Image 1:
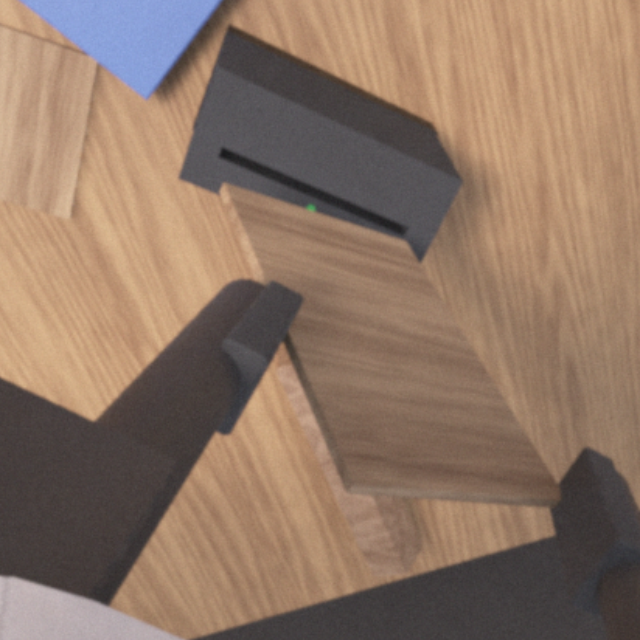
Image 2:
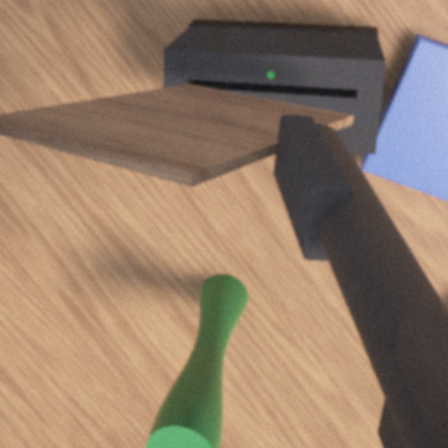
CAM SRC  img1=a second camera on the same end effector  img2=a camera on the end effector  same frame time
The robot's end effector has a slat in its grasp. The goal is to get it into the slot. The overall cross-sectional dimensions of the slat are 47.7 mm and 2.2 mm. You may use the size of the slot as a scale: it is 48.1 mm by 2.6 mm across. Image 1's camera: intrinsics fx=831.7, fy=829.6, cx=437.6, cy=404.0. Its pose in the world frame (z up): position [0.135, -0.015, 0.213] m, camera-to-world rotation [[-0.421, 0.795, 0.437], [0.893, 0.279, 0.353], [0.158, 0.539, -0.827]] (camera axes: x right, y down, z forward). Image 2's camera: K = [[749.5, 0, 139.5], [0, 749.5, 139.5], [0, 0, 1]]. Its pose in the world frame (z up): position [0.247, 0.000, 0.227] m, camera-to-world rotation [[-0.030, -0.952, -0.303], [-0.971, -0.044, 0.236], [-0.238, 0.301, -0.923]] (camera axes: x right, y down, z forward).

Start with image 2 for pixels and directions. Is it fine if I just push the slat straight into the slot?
Not yet. Tilt the slat's rear end 20° right and 7° down in the image, pivoting on its tip. Turn it 3° counterclockwise, as seen from its rear end. Then push it straight in.
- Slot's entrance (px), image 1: (317, 193)
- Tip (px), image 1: (319, 217)
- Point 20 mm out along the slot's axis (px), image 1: (320, 223)
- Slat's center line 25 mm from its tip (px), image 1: (356, 286)
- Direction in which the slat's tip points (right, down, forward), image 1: [-0.39, -0.70, 0.60]
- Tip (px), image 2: (265, 102)
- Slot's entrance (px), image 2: (270, 88)
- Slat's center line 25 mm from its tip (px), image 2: (222, 113)
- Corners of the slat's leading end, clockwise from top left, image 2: (188, 83), (353, 115), (352, 124), (187, 91)
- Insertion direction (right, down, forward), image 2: [0.24, -0.30, 0.92]
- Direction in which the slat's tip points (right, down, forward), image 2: [0.55, -0.14, 0.82]
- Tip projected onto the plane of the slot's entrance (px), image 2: (270, 88)
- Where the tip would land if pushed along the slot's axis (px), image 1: (317, 194)
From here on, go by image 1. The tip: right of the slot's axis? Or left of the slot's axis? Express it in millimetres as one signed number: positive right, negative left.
-0.1
